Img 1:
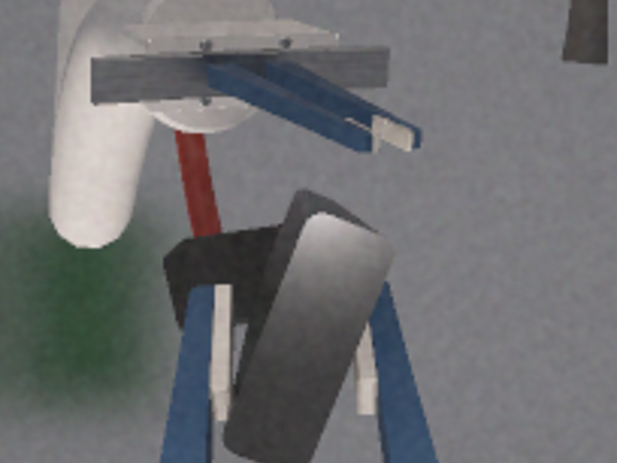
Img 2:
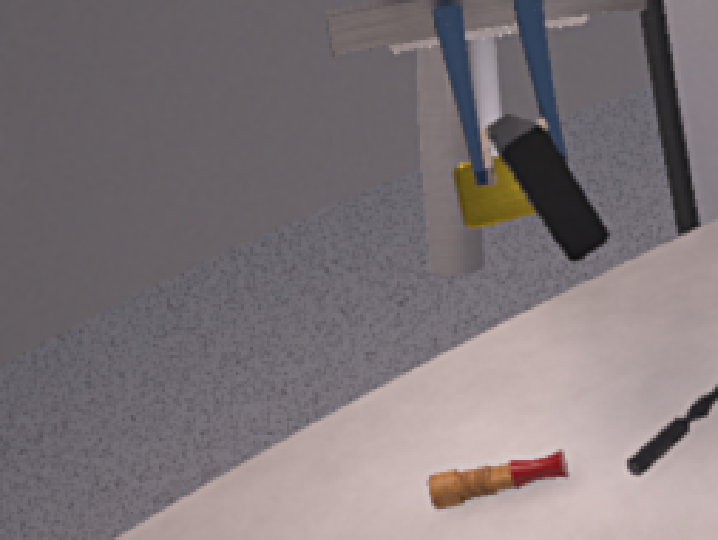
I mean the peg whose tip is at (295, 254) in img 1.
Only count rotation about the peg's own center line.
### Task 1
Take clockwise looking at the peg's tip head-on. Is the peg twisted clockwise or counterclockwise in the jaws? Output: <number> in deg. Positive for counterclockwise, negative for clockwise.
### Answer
24
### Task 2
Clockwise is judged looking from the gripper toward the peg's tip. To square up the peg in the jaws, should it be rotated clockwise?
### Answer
no
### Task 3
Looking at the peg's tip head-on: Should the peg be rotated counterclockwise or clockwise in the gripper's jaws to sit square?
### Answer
clockwise
